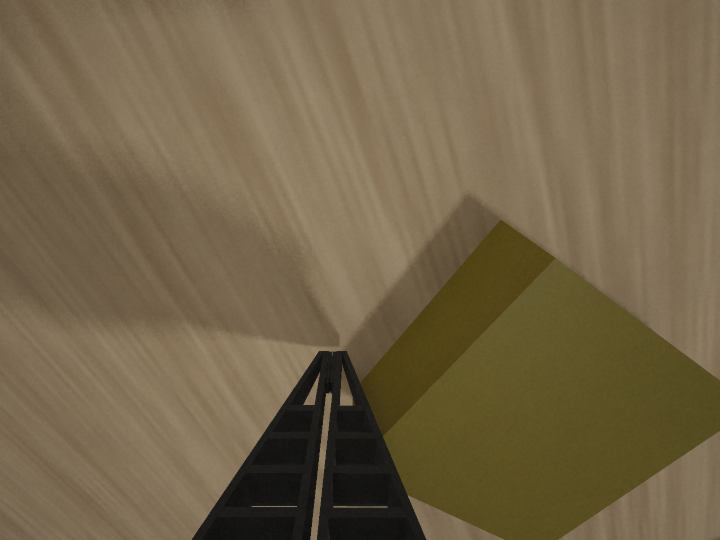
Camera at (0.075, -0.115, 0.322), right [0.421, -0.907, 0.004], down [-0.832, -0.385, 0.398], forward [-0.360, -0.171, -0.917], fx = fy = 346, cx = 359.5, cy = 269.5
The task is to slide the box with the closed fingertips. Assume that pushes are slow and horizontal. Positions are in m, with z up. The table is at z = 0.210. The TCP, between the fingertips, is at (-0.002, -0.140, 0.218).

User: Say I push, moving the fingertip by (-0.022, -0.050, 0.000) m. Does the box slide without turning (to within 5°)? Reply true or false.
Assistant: false

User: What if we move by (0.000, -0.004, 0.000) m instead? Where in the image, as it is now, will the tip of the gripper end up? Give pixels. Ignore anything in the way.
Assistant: (343, 360)
